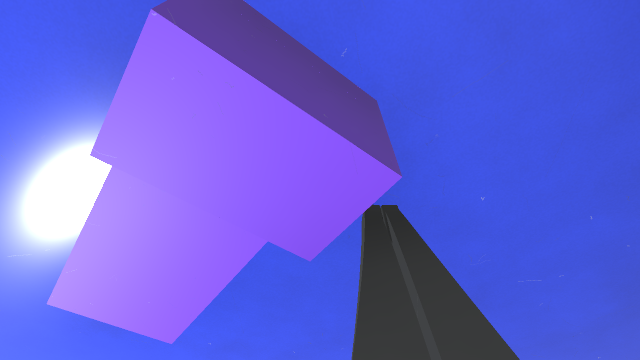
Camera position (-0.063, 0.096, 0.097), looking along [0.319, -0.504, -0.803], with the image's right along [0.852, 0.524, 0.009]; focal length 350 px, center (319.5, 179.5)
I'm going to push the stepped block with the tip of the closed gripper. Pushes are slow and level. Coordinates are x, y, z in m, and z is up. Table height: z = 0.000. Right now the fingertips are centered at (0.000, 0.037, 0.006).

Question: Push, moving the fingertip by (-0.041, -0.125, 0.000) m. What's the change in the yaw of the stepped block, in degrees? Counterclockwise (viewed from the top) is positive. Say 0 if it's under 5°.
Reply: 0

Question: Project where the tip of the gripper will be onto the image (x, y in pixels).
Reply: (159, 344)
